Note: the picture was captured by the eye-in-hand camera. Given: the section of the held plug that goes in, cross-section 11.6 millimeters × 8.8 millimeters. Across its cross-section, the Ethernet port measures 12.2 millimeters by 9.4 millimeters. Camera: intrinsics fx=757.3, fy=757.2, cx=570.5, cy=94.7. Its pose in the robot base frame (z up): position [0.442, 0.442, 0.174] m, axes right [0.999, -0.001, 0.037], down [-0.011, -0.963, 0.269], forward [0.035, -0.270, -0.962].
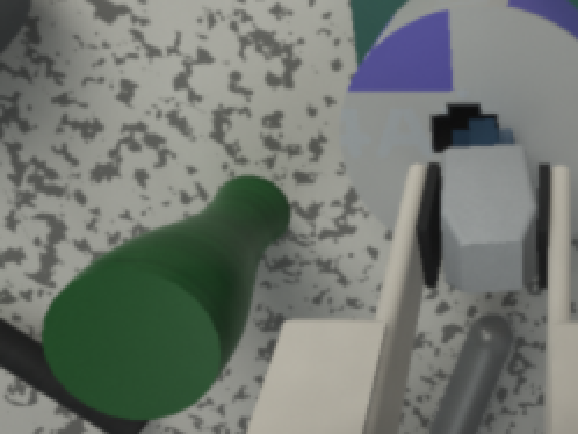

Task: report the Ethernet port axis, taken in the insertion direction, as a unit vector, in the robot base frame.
[0.00, 0.11, -0.99]
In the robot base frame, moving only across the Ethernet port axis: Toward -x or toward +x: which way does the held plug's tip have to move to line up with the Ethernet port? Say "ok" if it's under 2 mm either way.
-x
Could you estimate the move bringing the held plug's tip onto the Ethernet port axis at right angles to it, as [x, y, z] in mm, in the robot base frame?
[-3.5, 2.0, 0.2]
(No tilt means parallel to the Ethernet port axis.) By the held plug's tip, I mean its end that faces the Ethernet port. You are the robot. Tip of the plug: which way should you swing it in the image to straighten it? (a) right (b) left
a
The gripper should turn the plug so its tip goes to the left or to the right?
So the tip goes to the right.
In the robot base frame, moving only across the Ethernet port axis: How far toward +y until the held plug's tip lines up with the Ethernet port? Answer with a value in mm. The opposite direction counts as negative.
2.0
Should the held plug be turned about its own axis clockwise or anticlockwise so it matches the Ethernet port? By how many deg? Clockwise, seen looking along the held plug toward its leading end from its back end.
Anticlockwise, 1°
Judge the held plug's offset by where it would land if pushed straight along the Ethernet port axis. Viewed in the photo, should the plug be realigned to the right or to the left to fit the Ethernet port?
Left
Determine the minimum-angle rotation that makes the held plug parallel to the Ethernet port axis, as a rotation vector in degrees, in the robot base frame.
[-1, -6, -1]
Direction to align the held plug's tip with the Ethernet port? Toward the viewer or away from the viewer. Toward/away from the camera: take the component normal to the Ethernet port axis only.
Toward
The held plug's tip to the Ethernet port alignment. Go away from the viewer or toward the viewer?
Toward
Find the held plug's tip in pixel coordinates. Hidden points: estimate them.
(482, 143)
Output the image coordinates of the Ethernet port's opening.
(465, 133)
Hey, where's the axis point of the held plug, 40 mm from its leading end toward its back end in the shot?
(491, 261)
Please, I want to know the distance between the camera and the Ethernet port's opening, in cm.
15.2 cm
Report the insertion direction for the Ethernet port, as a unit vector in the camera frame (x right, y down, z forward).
[-0.04, -0.38, 0.93]
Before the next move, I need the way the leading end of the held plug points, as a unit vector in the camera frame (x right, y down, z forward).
[-0.14, -0.38, 0.91]
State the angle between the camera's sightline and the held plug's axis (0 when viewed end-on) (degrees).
26°
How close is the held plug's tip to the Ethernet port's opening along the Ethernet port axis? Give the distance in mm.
0.8 mm
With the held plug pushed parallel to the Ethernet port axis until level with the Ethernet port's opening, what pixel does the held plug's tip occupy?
(483, 142)
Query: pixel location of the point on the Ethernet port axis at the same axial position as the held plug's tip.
(464, 134)
